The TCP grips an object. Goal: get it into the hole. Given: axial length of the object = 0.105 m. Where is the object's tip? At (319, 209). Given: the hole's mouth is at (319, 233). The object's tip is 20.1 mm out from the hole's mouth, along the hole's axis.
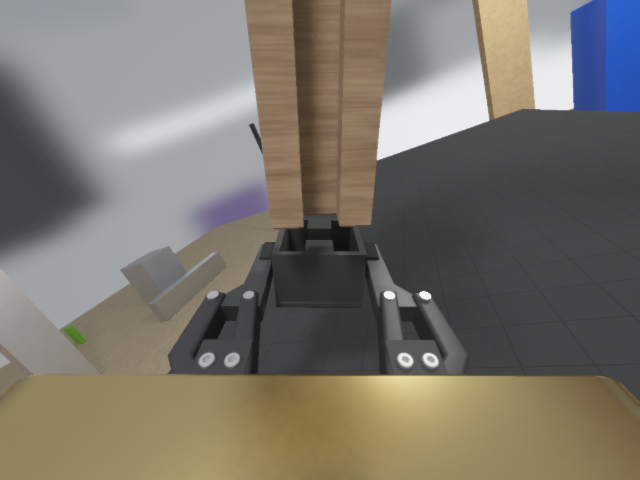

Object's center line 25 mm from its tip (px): (318, 152)
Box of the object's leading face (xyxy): [275, 195, 364, 228]
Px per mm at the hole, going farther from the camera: 0.8
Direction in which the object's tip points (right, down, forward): [0.01, 0.87, 0.50]
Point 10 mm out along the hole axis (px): (319, 216)
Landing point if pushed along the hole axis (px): (319, 248)
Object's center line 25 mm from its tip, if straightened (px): (319, 152)
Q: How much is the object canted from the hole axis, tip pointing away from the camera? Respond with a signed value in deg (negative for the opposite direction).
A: 2.6
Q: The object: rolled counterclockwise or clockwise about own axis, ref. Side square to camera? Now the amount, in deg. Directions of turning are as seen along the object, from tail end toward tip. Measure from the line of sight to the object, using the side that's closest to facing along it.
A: 2.2° counterclockwise
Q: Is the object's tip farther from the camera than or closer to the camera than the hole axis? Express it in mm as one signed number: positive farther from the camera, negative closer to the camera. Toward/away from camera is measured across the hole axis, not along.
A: -16
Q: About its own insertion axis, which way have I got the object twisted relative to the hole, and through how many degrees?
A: Counterclockwise, through 2.7 degrees.
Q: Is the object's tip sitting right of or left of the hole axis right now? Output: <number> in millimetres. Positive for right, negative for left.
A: 0
